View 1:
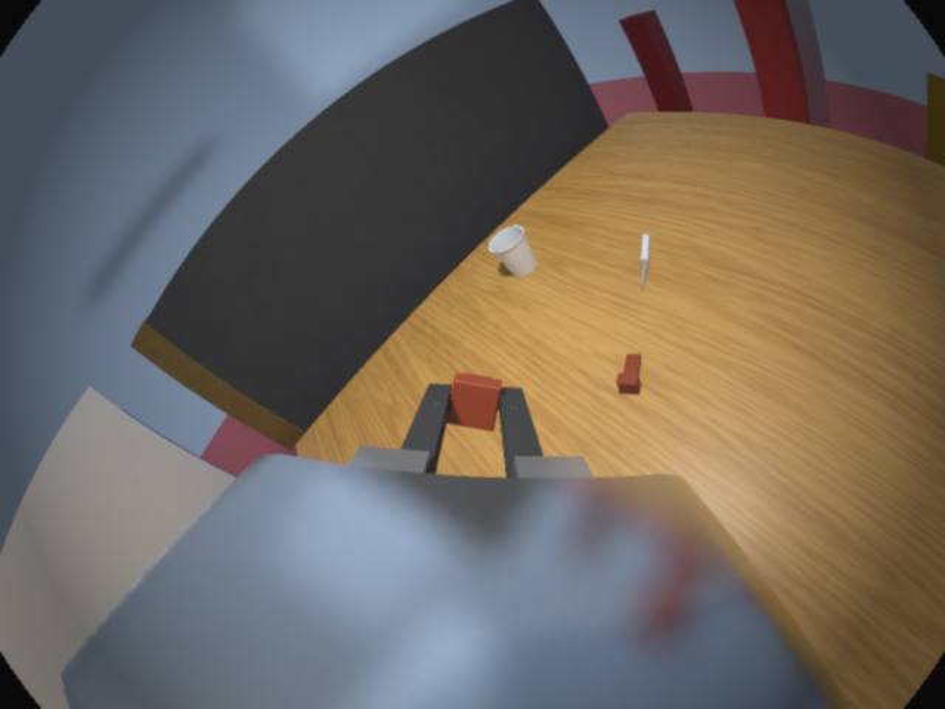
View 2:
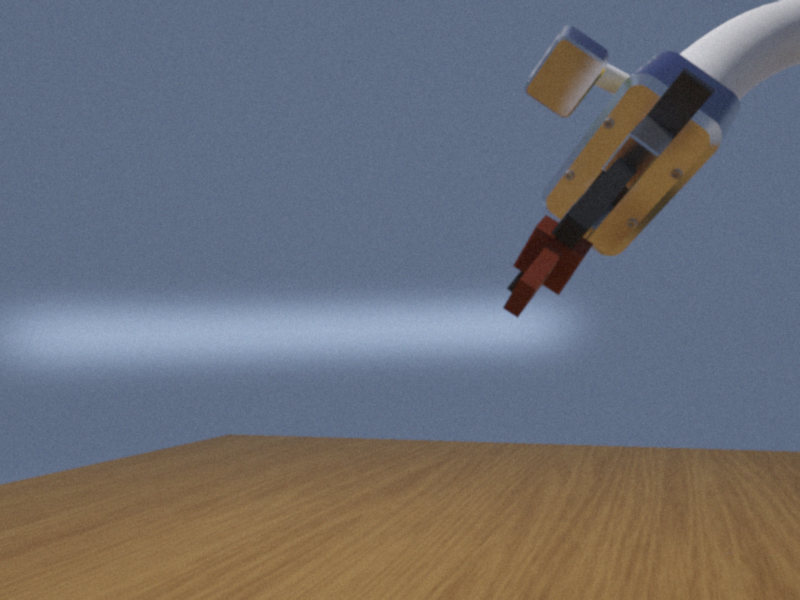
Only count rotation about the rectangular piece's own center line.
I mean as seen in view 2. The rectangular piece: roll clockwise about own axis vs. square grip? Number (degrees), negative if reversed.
-6
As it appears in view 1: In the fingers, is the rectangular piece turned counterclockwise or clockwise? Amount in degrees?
6° clockwise
